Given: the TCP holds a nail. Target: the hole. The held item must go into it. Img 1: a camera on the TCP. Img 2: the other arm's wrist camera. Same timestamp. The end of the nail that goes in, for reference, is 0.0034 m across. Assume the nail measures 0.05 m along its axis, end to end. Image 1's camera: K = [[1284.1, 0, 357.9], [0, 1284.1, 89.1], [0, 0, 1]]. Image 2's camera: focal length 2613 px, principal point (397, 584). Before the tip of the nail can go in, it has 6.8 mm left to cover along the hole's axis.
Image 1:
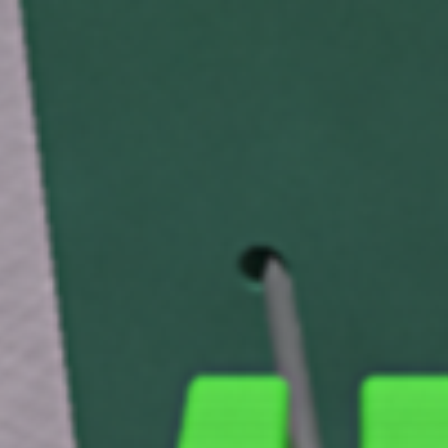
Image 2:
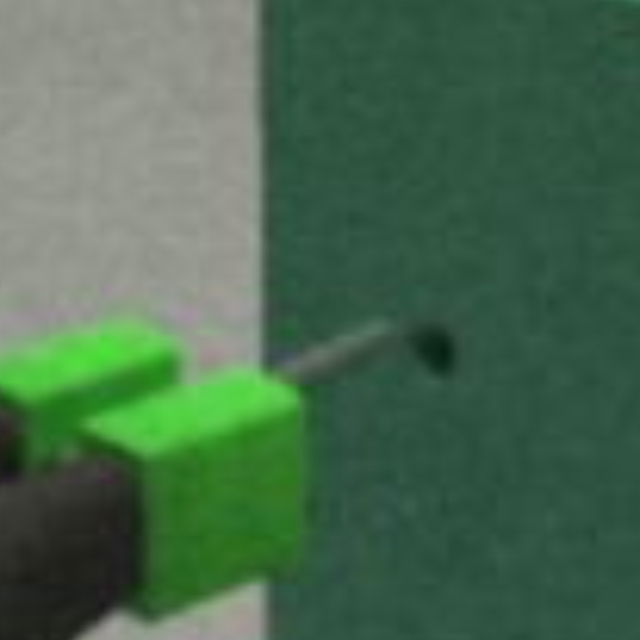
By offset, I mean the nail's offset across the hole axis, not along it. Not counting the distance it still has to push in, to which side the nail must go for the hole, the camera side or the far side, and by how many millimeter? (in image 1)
To the far side, 5.9 mm.
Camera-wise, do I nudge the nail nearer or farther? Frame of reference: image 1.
farther
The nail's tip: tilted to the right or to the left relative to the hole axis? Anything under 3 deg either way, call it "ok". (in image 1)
Left
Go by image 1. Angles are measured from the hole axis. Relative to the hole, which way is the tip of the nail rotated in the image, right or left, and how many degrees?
Left, 9 degrees
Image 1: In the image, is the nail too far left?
No
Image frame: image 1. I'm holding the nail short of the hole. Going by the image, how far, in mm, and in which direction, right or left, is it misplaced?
1.2 mm, right
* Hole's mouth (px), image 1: (261, 267)
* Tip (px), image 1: (272, 259)
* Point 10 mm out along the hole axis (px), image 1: (256, 313)
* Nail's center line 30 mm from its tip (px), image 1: (300, 426)
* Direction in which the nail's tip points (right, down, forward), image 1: [-0.15, -0.45, 0.88]
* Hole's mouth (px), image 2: (432, 354)
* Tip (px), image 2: (400, 325)
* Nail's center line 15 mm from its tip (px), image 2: (310, 371)
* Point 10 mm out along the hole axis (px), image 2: (364, 379)
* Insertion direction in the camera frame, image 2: [0.71, -0.31, 0.63]
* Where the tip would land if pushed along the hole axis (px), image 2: (446, 309)
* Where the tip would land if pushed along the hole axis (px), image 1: (275, 229)
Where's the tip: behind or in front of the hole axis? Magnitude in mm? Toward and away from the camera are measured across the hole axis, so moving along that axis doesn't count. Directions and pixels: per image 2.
In front, 4.5 mm
